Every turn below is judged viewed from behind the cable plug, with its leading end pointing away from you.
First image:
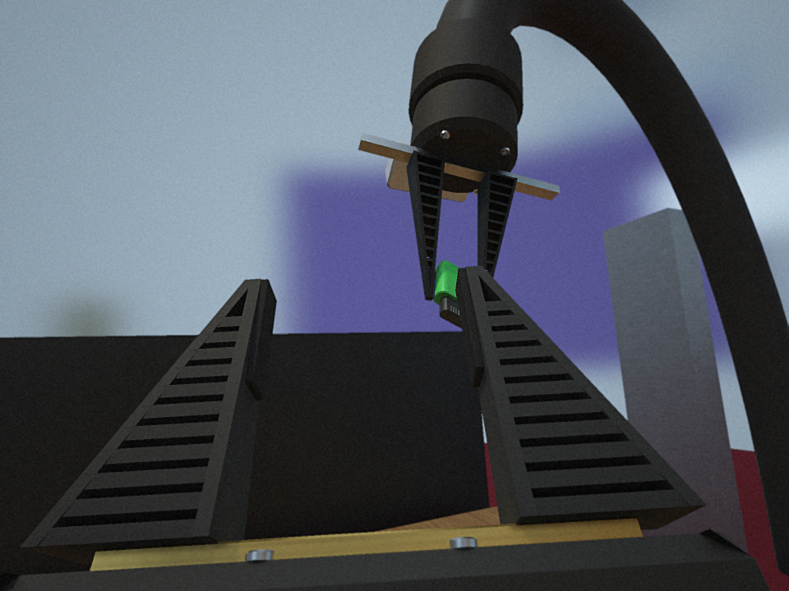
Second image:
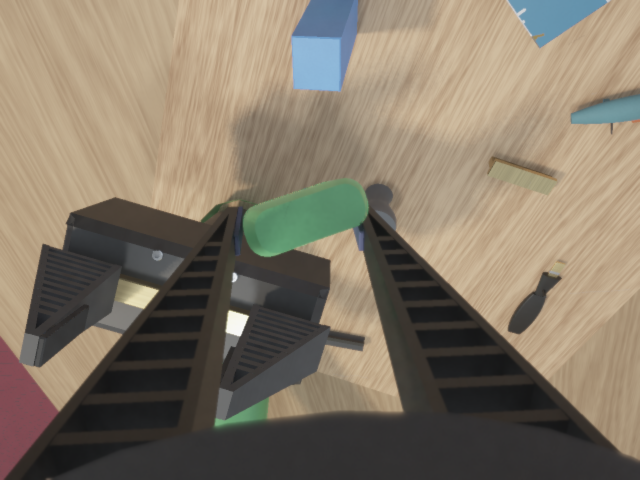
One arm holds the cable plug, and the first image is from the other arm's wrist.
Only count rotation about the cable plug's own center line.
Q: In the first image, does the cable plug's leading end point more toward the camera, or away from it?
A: toward
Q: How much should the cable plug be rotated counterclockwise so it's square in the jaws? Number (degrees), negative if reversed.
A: -17
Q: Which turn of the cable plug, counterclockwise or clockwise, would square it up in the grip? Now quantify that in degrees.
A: clockwise, 17°
